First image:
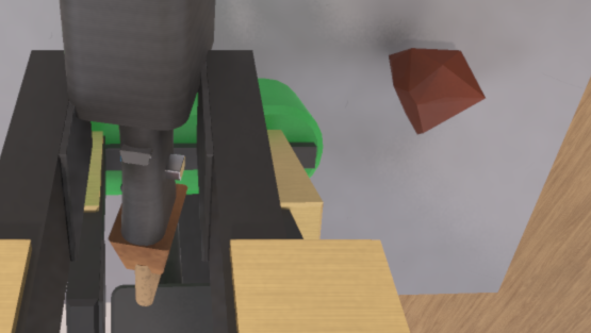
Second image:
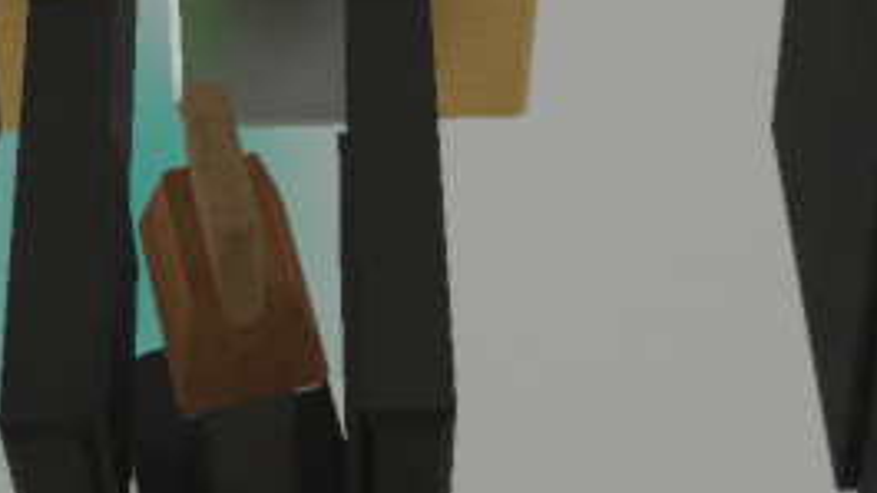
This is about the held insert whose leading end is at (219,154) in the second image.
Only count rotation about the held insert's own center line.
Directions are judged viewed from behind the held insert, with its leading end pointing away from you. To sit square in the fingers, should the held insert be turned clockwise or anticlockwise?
Anticlockwise
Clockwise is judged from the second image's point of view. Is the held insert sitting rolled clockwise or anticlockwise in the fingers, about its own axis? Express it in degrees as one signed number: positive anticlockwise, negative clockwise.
+12
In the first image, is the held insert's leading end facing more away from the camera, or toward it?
Away
